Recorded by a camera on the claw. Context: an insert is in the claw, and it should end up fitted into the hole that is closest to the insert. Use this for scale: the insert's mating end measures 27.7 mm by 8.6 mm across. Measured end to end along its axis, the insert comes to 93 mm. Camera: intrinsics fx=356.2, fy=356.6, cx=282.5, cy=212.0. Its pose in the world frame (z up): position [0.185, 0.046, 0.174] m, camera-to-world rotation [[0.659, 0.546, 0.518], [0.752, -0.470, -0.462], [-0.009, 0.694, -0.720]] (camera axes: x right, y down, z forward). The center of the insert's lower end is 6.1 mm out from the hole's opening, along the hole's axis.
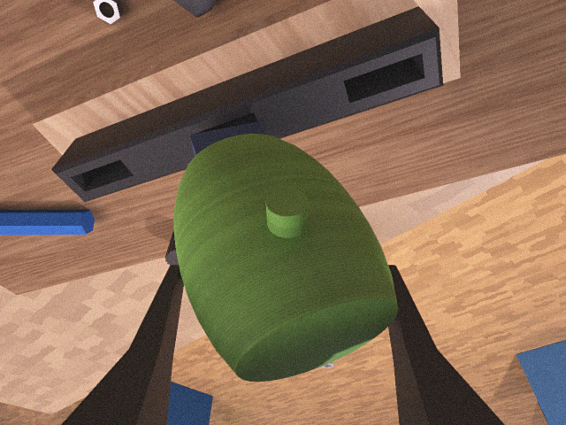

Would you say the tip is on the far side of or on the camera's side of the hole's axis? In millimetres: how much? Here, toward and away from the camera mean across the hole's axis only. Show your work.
Tip at (225, 137), hole at (227, 133)
Gap along the axis ≈ 6.1 mm
Pushed straight in, it lands at (227, 129)
Its miss has a component of 4.0 px towards the camera
Scale that way ≈ 2.05 px/mm
Offset = 4.0 / 2.05 = 2.0 mm
Answer: camera's side, 2.0 mm
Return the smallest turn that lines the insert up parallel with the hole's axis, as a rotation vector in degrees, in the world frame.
[16, -13, 0]
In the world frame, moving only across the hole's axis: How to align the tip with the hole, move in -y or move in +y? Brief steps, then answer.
Move right ≈ 0.3 mm, along [0.85, 0.52, 0.00]
Move away from the camera ≈ 2.0 mm, along [0.52, -0.85, 0.00]
y: 0.3 × 0.52 + 2.0 × -0.85 = -1.5 mm
Answer: -y
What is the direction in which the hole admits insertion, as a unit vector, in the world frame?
[0.00, 0.00, -1.00]
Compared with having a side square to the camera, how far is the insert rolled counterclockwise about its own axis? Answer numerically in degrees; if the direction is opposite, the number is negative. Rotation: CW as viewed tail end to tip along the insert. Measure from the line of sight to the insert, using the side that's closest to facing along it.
-15
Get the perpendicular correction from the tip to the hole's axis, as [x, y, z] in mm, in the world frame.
[1.3, -1.5, 0.0]
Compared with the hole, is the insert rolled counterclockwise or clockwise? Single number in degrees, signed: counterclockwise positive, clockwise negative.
-20
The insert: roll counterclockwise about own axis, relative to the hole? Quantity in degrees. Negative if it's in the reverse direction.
-20
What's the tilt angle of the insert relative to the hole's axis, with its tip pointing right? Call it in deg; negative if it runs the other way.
-19
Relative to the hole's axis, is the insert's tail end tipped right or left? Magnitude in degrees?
right, 19°
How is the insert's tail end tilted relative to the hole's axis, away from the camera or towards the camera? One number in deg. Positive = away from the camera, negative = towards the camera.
-7
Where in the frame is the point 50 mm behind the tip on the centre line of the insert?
(263, 218)
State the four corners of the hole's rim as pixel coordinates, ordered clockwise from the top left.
(191, 134), (253, 112), (263, 132), (203, 152)
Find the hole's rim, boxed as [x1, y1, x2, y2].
[191, 112, 263, 152]
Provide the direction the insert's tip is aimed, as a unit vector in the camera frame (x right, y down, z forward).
[-0.34, -0.64, 0.68]
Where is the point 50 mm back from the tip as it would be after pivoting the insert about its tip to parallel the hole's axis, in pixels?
(205, 226)
